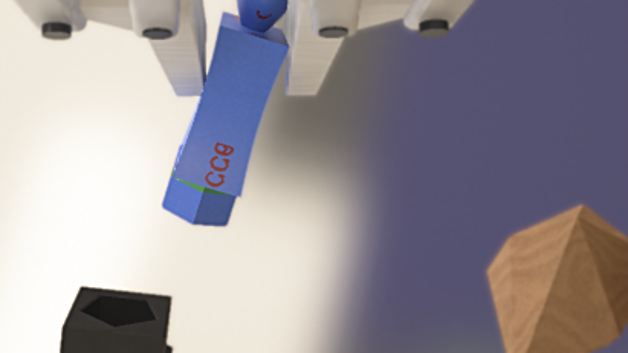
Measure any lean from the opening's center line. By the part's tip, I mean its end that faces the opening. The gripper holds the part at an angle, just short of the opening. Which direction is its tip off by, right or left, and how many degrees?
Left, 10 degrees

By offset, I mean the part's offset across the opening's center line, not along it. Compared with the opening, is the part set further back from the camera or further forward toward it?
Further back

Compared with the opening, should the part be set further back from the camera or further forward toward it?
Further forward

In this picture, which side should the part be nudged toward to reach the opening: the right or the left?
It should be nudged toward the left.
